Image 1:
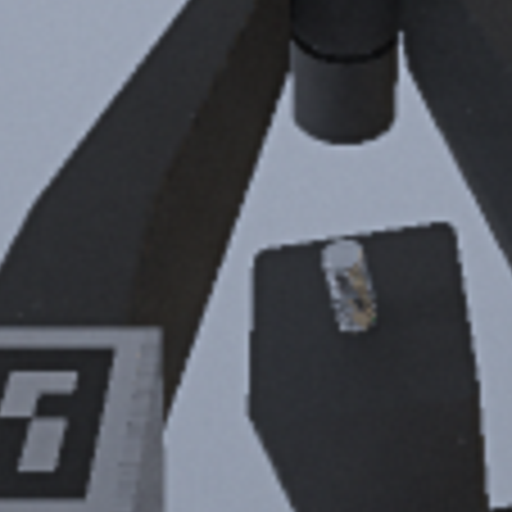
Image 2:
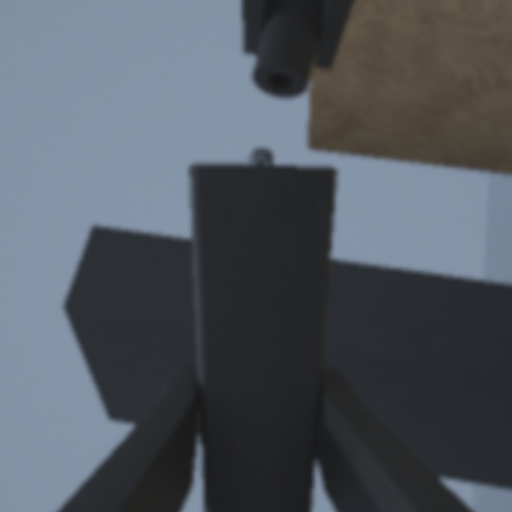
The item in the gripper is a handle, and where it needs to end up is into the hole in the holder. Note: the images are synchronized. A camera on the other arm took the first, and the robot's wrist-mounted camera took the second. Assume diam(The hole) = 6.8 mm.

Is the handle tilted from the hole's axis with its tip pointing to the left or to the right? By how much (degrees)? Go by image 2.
left, 11°
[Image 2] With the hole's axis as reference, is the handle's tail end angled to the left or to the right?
right
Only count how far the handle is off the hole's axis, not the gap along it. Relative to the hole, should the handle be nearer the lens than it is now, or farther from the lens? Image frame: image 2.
Farther
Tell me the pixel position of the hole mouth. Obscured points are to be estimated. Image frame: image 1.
(344, 112)
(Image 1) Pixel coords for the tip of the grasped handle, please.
(342, 254)
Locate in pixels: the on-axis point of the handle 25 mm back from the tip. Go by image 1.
(372, 377)
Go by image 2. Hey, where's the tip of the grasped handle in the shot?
(261, 153)
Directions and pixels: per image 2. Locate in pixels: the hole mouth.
(279, 81)
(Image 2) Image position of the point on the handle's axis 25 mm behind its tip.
(259, 249)
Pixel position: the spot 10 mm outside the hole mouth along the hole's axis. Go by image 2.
(271, 114)
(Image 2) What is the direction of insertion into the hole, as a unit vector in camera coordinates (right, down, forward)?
[0.21, -0.90, 0.39]
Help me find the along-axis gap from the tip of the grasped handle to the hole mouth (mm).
23 mm
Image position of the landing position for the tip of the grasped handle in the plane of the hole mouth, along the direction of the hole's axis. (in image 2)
(280, 75)
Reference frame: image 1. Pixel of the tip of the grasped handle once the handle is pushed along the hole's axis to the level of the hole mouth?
(343, 124)
